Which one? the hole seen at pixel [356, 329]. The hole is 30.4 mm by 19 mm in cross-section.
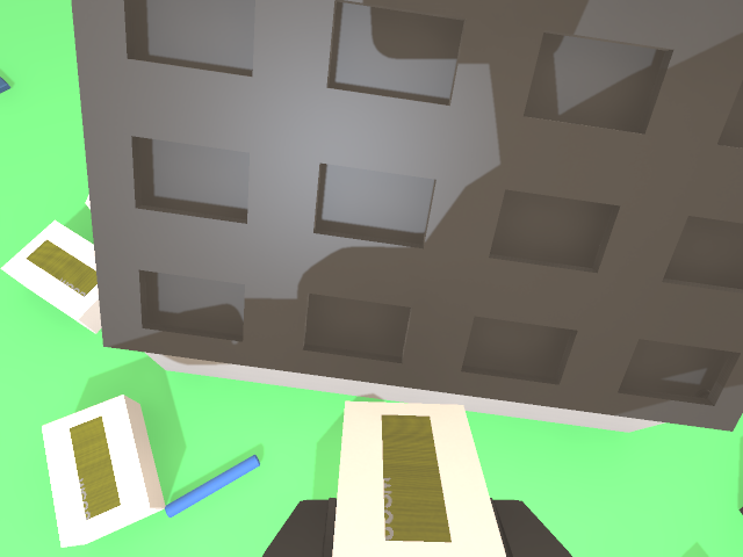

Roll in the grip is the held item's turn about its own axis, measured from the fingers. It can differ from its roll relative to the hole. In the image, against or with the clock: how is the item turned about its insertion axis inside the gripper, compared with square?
with the clock
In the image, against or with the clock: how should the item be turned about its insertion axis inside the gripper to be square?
against the clock
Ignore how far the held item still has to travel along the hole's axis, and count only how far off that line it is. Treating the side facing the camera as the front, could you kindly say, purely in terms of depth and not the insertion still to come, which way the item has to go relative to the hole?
Toward the front
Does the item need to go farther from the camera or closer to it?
Closer to the camera, by 13.7 mm.
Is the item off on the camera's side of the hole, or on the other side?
the other side
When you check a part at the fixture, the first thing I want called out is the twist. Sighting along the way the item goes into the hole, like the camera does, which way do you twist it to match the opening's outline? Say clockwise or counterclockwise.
clockwise
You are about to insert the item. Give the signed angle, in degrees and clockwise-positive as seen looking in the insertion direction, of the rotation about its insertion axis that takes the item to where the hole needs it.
+5°
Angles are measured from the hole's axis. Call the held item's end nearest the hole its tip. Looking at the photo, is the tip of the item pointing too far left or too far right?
It's pointing too far left.
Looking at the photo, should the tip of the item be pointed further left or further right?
It should be pointed further right.
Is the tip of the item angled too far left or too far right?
Too far left
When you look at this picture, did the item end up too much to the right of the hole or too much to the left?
right
